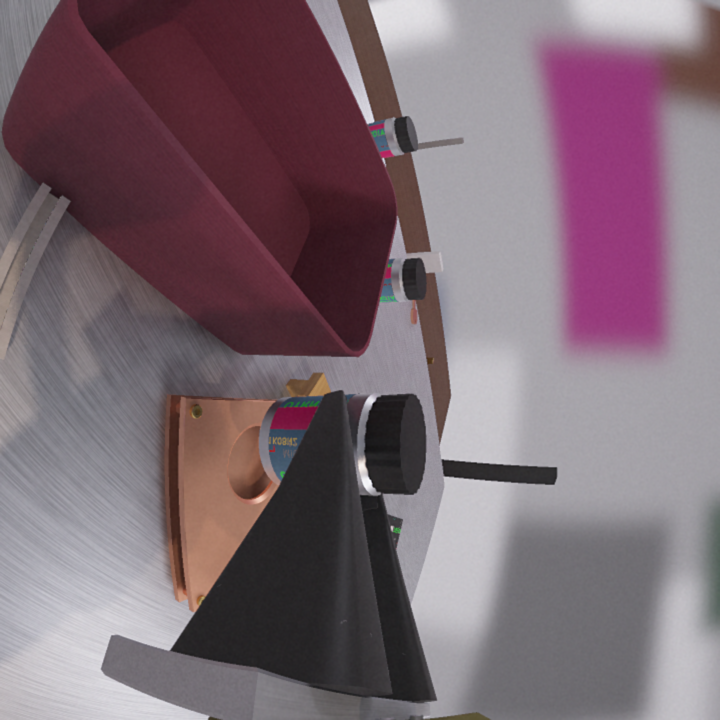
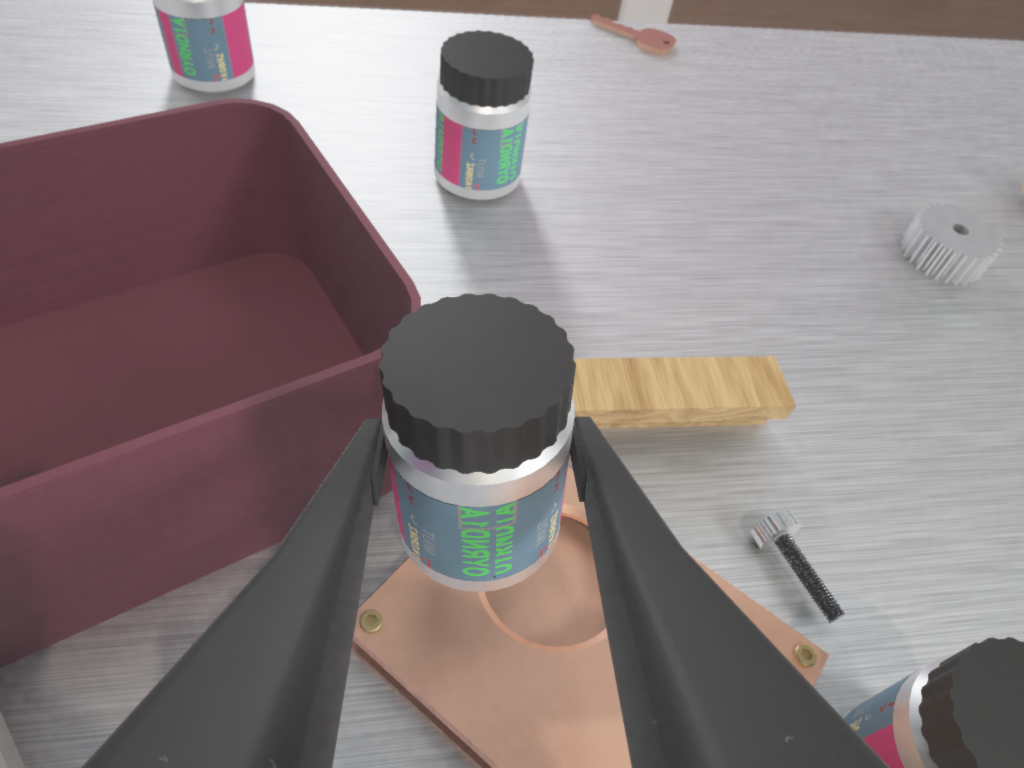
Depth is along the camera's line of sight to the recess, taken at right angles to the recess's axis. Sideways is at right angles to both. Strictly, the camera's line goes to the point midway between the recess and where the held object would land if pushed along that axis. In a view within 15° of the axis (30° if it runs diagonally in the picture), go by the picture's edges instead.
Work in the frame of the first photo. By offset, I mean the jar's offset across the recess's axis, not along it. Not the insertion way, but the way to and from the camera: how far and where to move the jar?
18.4 mm farther from the camera
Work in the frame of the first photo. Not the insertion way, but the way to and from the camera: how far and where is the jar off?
18.4 mm too close to the camera
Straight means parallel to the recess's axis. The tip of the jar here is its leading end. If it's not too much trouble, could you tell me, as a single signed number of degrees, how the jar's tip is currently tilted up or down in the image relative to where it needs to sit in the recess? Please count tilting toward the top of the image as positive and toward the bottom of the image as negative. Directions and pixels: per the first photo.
-6.5°
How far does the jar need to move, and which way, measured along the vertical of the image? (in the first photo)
13.2 mm toward the bottom
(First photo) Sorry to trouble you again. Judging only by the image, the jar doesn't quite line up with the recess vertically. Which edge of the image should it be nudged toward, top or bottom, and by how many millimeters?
Bottom, 13.2 mm
